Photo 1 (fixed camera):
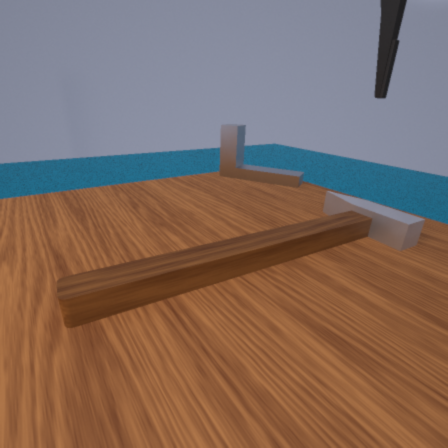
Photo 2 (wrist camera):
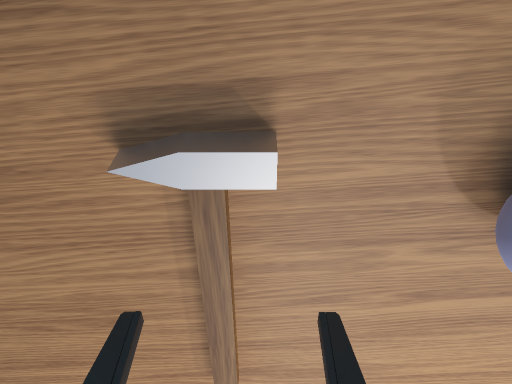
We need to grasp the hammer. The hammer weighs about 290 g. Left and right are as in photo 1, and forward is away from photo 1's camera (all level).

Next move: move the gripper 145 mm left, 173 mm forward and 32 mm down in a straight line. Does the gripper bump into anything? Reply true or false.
false
